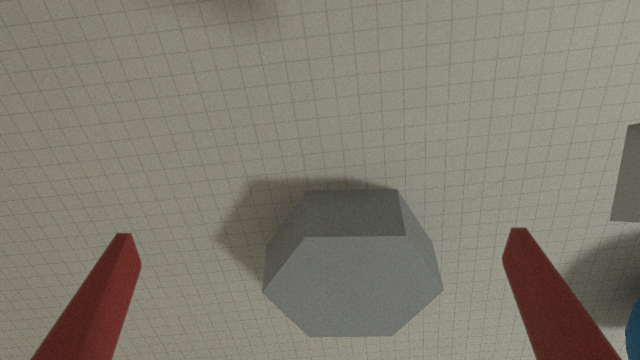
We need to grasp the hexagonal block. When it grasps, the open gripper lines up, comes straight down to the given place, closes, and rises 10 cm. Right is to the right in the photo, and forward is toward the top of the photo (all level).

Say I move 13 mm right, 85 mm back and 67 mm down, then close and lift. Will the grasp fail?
No.

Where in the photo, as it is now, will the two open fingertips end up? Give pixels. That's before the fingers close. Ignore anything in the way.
(246, 267) and (447, 264)

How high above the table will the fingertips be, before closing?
11 mm

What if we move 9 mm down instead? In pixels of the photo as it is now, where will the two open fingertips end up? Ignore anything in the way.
(145, 221) and (495, 216)

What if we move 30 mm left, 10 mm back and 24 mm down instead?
(65, 211) and (374, 206)

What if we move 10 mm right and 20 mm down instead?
(192, 192) and (521, 188)

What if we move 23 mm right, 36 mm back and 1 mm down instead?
(245, 328) and (556, 323)

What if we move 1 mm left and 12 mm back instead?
(141, 278) and (490, 273)

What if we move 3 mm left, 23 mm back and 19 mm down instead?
(160, 254) and (459, 250)
